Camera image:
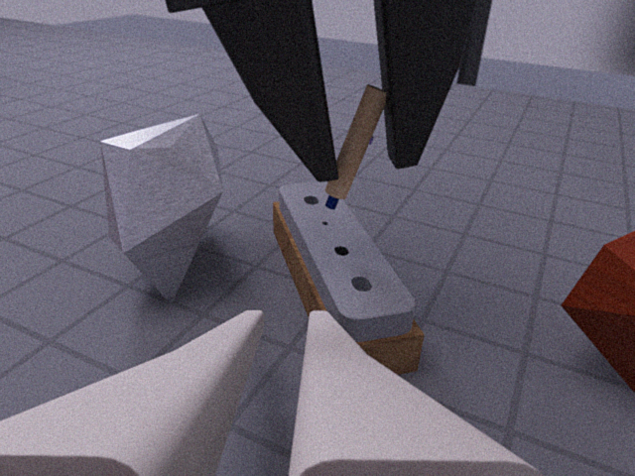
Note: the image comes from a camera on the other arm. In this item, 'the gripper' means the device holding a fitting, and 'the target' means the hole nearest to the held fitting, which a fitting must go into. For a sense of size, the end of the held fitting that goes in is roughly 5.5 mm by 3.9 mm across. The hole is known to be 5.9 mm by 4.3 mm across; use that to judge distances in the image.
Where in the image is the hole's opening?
(341, 250)

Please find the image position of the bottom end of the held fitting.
(330, 206)

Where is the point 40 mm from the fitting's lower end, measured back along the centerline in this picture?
(375, 96)

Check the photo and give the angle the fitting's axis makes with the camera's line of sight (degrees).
71°

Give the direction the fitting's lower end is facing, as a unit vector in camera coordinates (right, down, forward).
[-0.35, 0.85, 0.39]

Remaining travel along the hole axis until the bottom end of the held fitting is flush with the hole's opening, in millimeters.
15.7 mm

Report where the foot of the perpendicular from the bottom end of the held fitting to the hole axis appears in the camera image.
(344, 212)

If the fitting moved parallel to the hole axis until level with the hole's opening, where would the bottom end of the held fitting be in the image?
(328, 244)

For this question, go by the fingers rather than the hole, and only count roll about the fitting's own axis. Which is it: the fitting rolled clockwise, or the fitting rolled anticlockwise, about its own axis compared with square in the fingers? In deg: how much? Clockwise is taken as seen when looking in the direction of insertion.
Can't tell exactly from this view: probably between 30° clockwise and 1° clockwise. I'd look again from closer, or from another side.

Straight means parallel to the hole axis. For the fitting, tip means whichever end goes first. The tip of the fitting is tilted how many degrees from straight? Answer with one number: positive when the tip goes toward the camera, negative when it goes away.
+7°

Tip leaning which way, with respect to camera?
Toward the camera.

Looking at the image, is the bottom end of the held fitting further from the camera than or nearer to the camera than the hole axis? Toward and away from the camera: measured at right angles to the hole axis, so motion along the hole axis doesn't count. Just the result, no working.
further

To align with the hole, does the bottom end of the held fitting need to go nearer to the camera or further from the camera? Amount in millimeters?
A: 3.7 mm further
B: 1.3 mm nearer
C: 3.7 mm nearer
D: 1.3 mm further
C

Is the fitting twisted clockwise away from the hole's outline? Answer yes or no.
Yes

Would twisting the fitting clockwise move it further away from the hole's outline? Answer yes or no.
Yes

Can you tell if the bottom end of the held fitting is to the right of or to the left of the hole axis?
left

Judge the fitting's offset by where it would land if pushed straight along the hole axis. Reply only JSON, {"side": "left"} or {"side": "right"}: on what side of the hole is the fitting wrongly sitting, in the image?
{"side": "left"}
